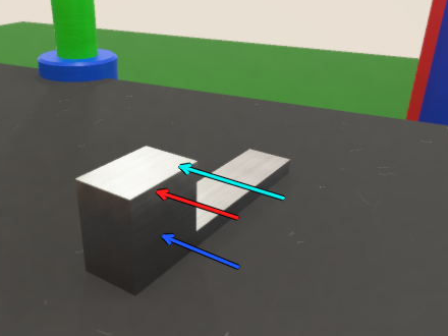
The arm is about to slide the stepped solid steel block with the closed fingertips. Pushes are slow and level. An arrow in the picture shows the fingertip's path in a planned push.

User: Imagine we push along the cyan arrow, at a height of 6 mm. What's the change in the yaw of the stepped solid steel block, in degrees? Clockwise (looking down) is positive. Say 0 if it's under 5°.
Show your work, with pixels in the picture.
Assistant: The push goes from [283, 198] to [181, 166].
In the picture, it goes mostly left.
The center of mass is at [174, 206]. Projected to the push's height, it's at [175, 224].
The push's line passes above the center of mass.
Pushing left, above the center of mass, turns it counterclockwise.
Answer: -38
